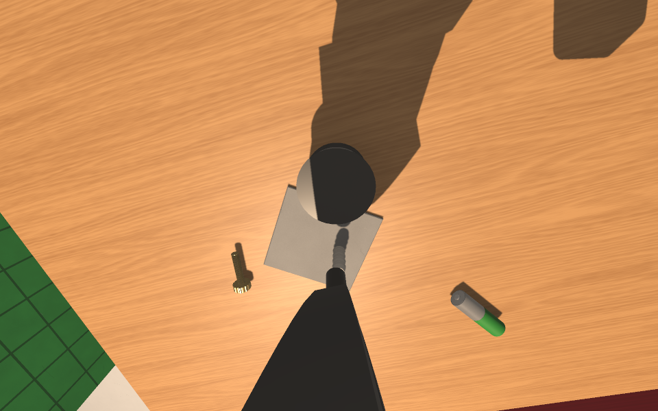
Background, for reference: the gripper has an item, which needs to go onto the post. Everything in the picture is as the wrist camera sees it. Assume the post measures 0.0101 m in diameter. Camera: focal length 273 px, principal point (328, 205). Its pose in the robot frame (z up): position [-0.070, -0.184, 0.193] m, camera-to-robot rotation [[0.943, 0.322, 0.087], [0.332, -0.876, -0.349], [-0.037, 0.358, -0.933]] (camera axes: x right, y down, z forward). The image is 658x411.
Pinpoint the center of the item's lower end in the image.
(335, 275)
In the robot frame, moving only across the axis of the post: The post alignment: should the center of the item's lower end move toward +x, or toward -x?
+x
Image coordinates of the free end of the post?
(338, 272)
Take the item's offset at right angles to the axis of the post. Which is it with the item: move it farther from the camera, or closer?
Move it farther from the camera, 4.8 mm.
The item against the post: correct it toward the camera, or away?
away
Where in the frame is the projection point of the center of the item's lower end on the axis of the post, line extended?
(338, 281)
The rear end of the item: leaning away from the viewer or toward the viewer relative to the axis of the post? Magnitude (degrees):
0 degrees
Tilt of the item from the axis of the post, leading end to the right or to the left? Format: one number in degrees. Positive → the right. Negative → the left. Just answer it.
-3
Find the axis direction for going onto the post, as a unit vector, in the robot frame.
[0.00, 0.00, -1.00]
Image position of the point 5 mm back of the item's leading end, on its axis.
(335, 280)
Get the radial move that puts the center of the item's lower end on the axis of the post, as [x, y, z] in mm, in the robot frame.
[3.7, -3.8, 0.0]
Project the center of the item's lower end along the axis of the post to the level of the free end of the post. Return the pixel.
(335, 266)
